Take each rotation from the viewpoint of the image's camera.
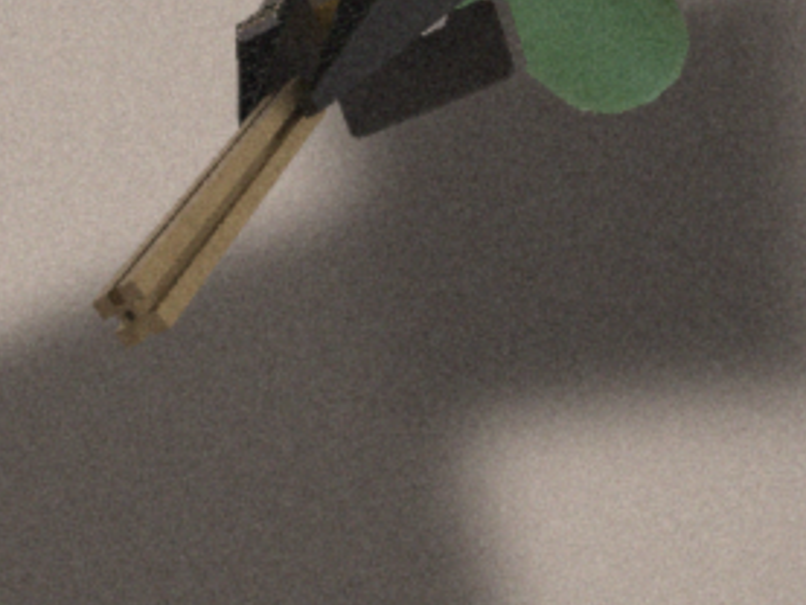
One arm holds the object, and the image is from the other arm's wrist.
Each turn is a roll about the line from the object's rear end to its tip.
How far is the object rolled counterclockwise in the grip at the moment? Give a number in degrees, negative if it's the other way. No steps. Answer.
9.3
